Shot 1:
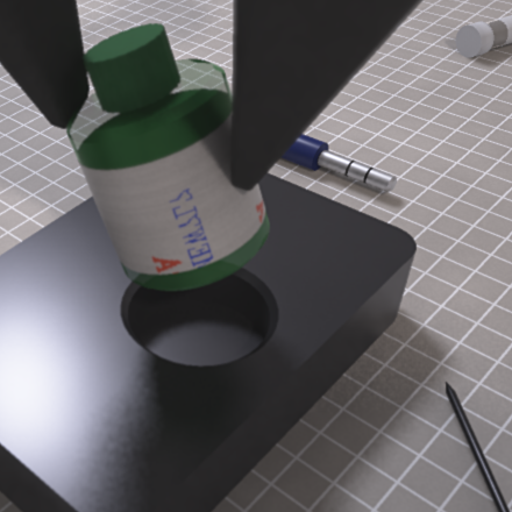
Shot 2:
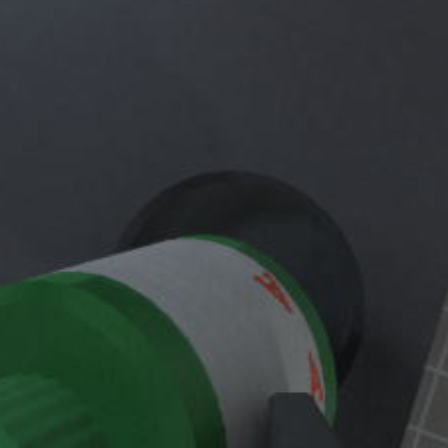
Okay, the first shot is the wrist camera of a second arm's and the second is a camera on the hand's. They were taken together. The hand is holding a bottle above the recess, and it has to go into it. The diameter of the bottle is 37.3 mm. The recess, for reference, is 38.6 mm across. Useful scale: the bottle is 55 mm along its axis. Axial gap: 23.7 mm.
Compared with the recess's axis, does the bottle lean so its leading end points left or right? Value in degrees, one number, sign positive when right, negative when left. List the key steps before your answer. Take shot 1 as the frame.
Leading end at (196, 249)
50 mm back along its center line: (130, 63)
If it were straight, that would be at (204, 62)
The difference has a component of 75.5 px left
At about 4.75 px/mm, that's 75.5 / 4.75 = 15.9 mm
Its back end leans asin(15.9 / 50) = 19° that way, so its leading end points right
Answer: 19

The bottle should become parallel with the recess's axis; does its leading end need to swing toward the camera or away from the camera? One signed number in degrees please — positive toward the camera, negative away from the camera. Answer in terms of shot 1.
-7

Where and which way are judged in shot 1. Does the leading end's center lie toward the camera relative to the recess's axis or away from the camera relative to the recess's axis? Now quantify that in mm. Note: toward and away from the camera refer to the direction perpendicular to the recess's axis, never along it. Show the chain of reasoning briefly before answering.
Shot 1: leading end at (196, 249), recess at (198, 307)
Shot 2: leading end at (216, 367), recess at (233, 302)
Let g be the gap along the axis, d the offset away from shot 1's camera, and s the offset to the right in shot 1
s ≈ -1.2 mm
In shot 1 it looks 14.4 mm out along the axis: 0.72 g + 0.69 d = 14.4
In shot 2 it looks 8.9 mm out along the axis: 0.23 g - 0.68 d - 0.7 s = 8.9
Solving: g = 23.7 mm, d = -3.8 mm
Answer: toward, 3.8 mm
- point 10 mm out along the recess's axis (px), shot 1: (199, 280)
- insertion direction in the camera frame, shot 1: [0.09, 0.75, 0.65]
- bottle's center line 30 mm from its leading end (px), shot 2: (101, 429)
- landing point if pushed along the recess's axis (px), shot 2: (234, 327)
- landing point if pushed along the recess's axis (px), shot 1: (193, 317)

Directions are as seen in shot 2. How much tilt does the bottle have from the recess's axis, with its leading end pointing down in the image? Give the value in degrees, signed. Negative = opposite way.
0
